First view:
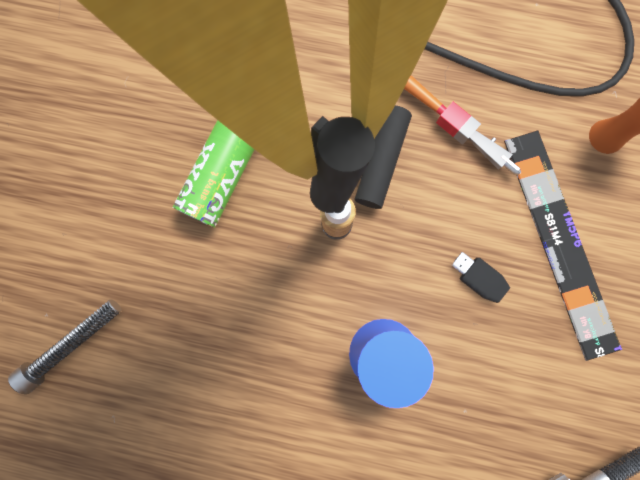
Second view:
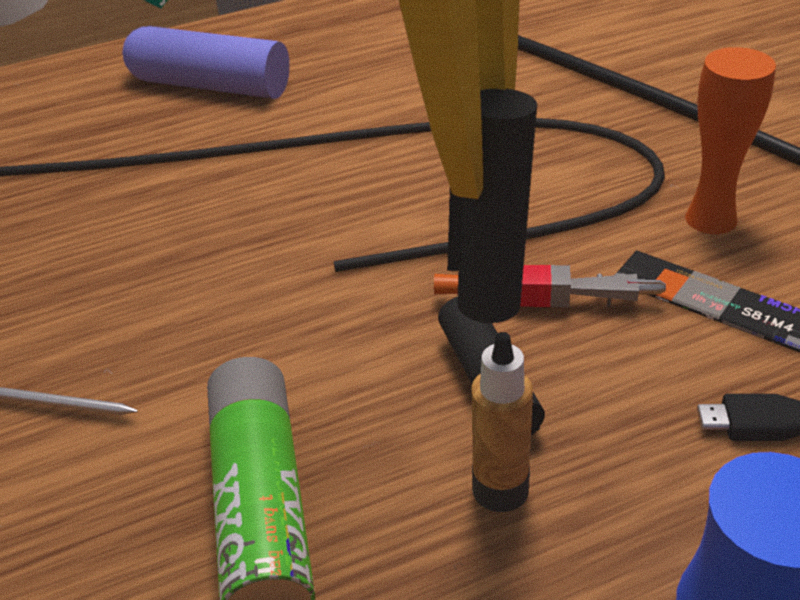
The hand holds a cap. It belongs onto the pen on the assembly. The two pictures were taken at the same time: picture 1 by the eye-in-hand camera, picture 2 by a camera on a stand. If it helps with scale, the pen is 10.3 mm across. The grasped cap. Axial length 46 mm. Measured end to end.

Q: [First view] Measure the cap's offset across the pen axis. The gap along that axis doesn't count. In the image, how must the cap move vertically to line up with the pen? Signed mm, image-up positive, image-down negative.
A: -1.3 mm
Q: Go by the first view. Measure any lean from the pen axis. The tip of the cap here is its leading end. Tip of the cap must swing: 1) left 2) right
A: 2
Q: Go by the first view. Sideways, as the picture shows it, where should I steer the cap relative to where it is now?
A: Further right
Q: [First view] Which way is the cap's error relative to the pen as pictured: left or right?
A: Left
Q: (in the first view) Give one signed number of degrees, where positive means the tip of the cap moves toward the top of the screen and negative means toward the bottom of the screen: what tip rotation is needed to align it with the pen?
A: 2
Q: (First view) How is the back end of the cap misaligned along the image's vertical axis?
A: Tilted up
